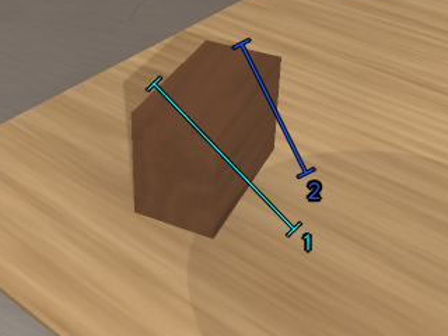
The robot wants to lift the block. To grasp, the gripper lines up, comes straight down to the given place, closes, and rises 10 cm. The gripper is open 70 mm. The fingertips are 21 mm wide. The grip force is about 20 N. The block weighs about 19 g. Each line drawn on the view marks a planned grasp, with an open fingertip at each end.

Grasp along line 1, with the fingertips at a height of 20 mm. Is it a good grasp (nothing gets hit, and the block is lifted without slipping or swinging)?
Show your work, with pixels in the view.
Open fingertips: [154, 83] and [294, 229]
Way in: clear.
The fingers overlap it by 11 mm from their tips.
Width at the pads: 32 mm
Once gripped, the pads press on it head-on.
Weight: about 19 g
Center of mass: [209, 132], 6 mm horizontally from the middle of where it's gripped
The pads can hold that.
Answer: Yes.
